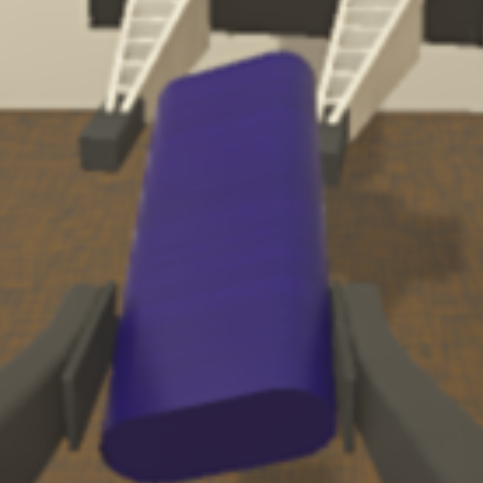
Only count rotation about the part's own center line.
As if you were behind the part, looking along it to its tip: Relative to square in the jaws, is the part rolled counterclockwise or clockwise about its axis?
Counterclockwise
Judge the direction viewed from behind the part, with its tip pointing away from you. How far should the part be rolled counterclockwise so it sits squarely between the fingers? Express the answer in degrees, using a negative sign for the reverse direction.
-17
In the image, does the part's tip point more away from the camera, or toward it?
Away
